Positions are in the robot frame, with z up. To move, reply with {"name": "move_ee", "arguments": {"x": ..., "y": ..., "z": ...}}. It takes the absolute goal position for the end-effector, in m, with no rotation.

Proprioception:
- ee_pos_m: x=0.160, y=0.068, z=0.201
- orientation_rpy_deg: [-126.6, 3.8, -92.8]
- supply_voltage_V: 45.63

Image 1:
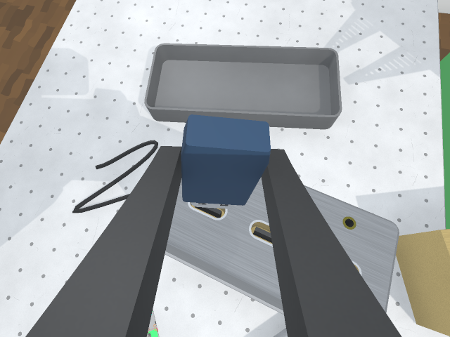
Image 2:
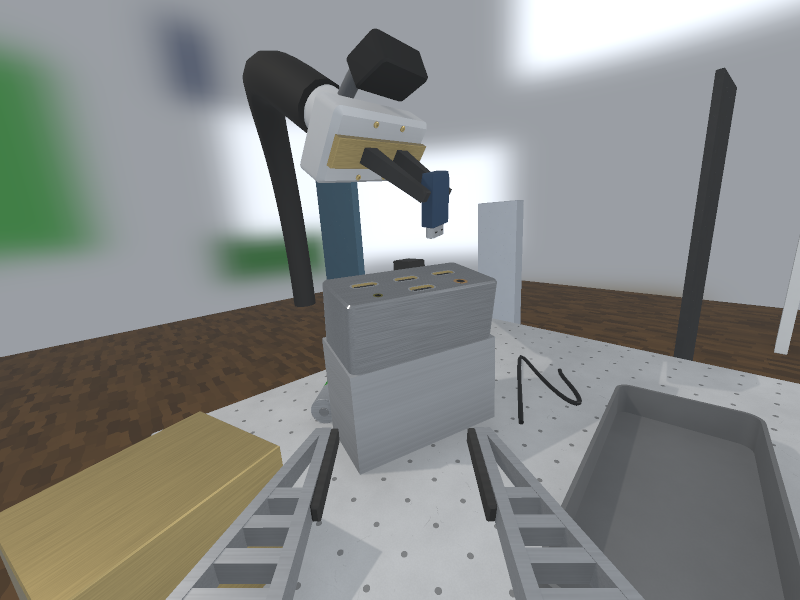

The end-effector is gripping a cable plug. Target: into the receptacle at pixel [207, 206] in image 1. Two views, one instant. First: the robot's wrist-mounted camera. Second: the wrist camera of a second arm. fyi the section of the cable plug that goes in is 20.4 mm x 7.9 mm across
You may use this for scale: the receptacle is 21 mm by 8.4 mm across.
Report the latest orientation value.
[-126.6, 3.8, -92.8]
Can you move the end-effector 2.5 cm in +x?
{"name": "move_ee", "arguments": {"x": 0.185, "y": 0.068, "z": 0.201}}
